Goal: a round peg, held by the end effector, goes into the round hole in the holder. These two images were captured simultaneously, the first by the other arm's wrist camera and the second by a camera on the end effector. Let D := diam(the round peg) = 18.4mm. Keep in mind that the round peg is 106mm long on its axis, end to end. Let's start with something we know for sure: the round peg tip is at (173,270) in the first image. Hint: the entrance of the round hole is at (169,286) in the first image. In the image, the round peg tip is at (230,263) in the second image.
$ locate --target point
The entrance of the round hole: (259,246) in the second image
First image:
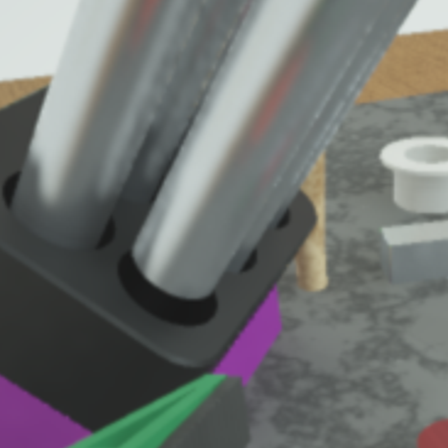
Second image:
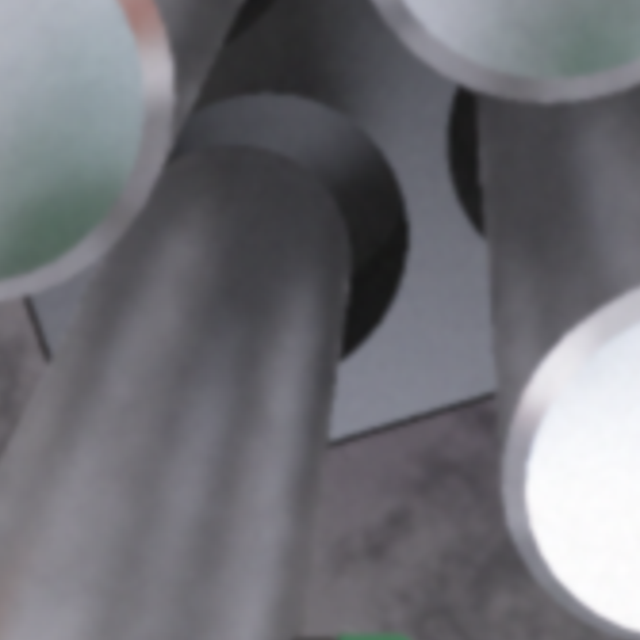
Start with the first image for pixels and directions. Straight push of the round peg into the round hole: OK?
Yes. It's lined up and straight, so push it straight in.
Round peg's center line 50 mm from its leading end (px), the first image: (280,74)
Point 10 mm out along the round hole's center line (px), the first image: (186,254)
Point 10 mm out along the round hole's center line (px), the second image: (250,279)
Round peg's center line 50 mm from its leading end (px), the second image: (164,481)
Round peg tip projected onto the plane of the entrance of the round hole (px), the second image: (236,245)
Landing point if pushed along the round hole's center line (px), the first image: (163,287)
